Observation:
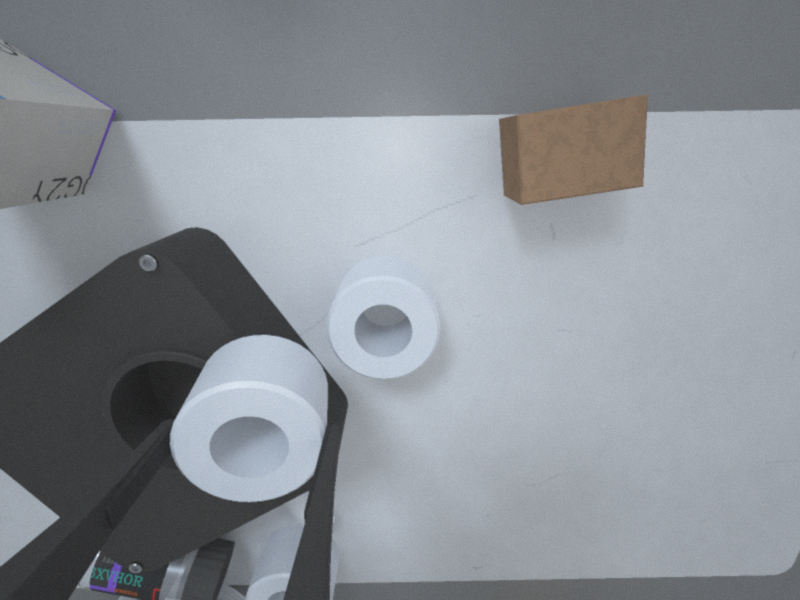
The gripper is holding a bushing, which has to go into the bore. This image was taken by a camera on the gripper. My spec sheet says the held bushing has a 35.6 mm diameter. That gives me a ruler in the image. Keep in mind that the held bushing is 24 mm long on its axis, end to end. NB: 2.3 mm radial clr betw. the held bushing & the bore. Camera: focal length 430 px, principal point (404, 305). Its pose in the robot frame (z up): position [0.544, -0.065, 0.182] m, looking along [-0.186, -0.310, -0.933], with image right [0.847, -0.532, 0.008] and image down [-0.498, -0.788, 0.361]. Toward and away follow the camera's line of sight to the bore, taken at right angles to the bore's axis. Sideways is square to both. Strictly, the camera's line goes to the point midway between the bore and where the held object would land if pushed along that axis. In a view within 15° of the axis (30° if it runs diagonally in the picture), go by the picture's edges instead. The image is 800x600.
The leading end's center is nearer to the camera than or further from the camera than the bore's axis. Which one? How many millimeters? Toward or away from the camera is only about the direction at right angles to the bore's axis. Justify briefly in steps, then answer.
Leading end at (265, 390), bore at (177, 418)
Gap along the axis ≈ 3.7 mm
Pushed straight in, it lands at (268, 383)
Its miss has a component of 74.8 px nearer to the camera
Scale that way ≈ 2.77 px/mm
Offset = 74.8 / 2.77 = 27.0 mm
Answer: Nearer, 27.0 mm
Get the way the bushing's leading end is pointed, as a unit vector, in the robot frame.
[-0.11, 0.09, -0.99]
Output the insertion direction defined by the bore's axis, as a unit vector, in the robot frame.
[0.00, 0.00, -1.00]
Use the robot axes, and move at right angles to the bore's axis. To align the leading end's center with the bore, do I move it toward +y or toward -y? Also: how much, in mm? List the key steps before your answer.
Move to the right ≈ -16.4 mm, along [0.37, -0.93, 0.00]
Move further from the camera ≈ 27.0 mm, along [-0.93, -0.37, 0.00]
y: -16.4 × -0.93 + 27.0 × -0.37 = 5.3 mm
Answer: +y, 5.3 mm
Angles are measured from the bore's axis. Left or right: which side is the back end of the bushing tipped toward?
Right
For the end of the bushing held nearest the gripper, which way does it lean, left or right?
right
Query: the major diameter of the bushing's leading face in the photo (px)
128 px
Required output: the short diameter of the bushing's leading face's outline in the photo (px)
105 px
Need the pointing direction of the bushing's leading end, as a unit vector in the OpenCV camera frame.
[-0.15, -0.38, 0.91]
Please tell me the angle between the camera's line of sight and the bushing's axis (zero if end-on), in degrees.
34°
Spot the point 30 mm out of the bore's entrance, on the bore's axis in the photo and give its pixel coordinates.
(117, 494)
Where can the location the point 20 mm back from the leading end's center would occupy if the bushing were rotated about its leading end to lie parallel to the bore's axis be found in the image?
(241, 435)
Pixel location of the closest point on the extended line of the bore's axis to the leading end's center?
(171, 426)
